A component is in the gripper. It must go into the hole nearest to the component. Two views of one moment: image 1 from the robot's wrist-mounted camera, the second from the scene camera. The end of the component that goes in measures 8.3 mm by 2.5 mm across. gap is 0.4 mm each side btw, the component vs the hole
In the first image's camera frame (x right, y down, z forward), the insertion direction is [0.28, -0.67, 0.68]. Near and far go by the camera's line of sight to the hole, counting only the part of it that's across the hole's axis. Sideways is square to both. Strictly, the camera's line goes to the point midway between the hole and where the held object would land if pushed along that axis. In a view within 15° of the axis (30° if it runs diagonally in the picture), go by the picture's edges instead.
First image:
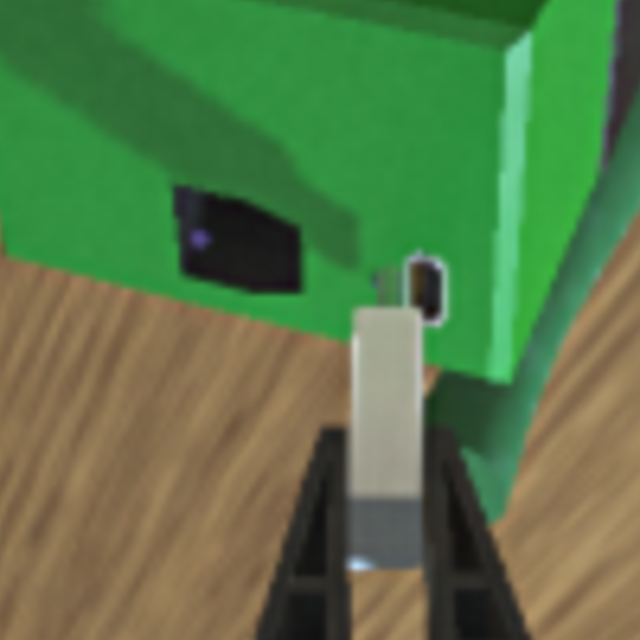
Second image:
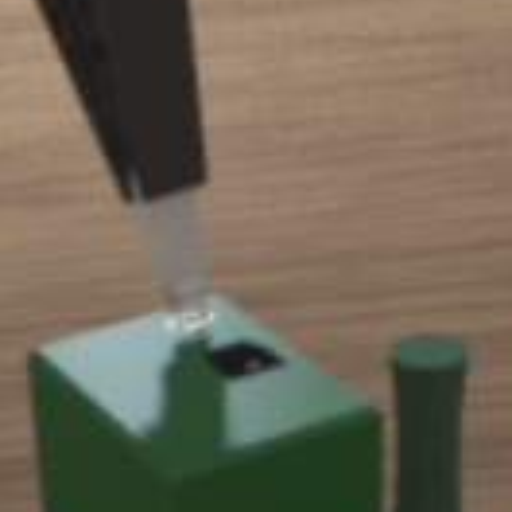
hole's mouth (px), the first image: (425, 291)
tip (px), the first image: (390, 295)
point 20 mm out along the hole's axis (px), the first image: (356, 429)
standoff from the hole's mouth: 3.4 mm
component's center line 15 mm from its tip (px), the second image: (173, 238)
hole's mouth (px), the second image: (190, 320)
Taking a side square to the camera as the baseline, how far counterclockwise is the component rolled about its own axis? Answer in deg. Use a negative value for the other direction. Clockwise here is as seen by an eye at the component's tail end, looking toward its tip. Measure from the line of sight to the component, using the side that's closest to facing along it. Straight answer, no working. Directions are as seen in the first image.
1
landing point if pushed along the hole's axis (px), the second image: (190, 327)
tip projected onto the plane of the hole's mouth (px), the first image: (401, 273)
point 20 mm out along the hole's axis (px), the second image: (185, 228)
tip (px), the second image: (189, 311)
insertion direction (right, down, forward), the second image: [0.07, 0.85, 0.53]
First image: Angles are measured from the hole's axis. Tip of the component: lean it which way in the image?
Right
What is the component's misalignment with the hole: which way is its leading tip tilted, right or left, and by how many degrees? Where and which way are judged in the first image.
Left, 18 degrees
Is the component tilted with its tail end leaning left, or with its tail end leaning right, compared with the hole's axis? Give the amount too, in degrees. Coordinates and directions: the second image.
9° left
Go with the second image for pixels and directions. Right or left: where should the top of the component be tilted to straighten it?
right
